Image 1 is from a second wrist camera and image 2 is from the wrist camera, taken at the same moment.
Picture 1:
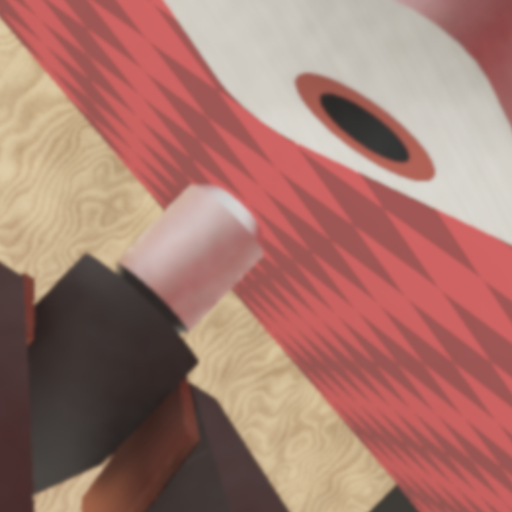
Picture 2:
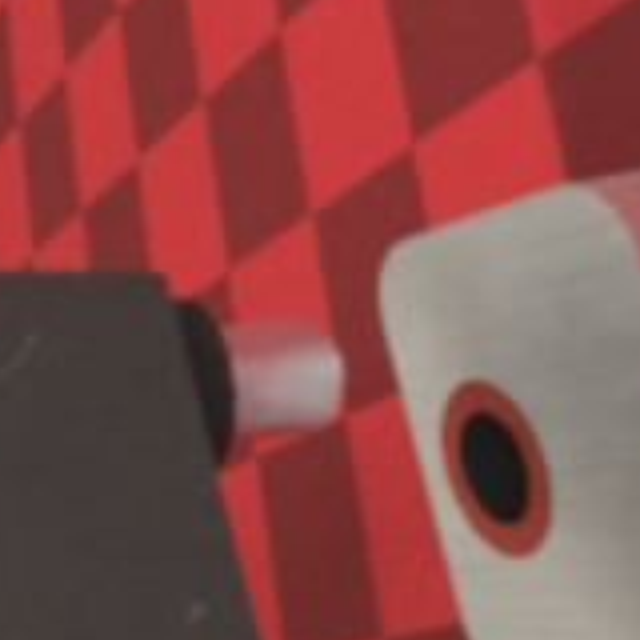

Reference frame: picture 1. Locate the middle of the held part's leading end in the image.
x=236, y=210

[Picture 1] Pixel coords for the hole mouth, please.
x=364, y=127

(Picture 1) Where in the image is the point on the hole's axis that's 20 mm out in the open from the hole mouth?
x=239, y=294

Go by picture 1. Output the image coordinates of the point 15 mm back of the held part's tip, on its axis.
x=134, y=316

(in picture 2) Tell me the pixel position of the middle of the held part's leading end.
x=322, y=374

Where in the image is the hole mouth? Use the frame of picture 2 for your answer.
x=494, y=468

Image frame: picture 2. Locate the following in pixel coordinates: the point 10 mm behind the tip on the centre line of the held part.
x=229, y=383

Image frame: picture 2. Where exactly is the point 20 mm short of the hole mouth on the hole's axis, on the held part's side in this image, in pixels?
x=305, y=516

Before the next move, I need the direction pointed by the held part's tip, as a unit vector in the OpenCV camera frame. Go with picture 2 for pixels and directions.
[0.92, 0.00, 0.38]

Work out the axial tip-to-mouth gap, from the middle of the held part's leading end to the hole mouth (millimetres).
11.0

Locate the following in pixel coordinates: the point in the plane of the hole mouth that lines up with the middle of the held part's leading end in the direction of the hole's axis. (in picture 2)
x=420, y=352

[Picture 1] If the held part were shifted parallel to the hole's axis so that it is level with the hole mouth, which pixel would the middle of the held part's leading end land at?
x=300, y=125

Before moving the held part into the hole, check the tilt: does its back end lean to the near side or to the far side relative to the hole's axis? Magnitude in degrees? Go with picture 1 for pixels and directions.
1.0° to the far side

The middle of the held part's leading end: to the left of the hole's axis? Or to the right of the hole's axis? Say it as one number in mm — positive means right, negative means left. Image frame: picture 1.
-5.1

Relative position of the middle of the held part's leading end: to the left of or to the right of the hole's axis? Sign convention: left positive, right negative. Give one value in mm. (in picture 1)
5.1

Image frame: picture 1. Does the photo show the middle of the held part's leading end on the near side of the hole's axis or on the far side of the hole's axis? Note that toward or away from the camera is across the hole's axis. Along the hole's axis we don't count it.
far side

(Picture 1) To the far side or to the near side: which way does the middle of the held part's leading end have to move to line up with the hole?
near side

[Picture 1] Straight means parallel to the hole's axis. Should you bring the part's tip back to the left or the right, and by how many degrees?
The left, 6.8°

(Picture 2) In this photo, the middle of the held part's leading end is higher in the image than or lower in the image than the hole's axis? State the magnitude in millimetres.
11.7 mm higher

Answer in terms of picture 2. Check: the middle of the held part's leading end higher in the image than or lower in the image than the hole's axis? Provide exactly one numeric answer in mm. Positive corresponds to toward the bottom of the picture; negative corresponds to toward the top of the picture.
-11.7
